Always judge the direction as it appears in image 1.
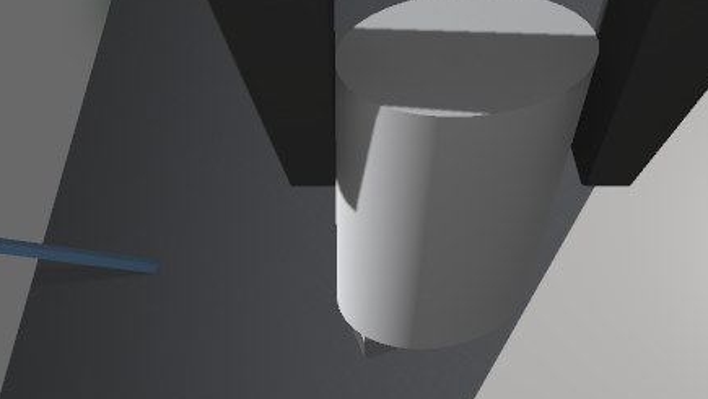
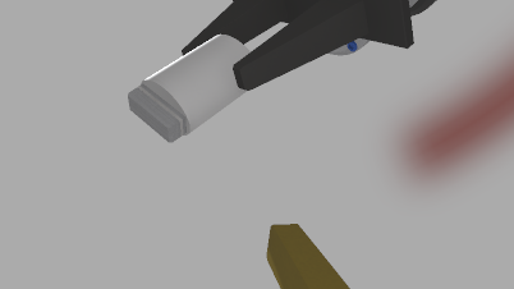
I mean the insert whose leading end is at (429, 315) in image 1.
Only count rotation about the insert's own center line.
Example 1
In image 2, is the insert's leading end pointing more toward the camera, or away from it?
Toward
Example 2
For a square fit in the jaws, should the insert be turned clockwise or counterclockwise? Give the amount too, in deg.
20° clockwise
